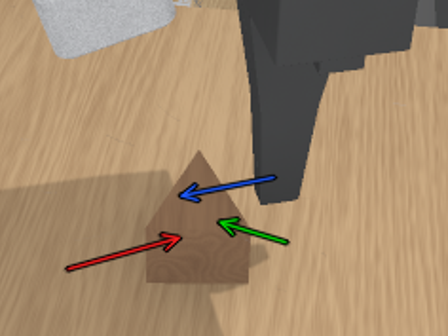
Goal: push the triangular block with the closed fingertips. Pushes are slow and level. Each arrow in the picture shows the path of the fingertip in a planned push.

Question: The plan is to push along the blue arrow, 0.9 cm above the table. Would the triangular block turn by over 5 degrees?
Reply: Yes.
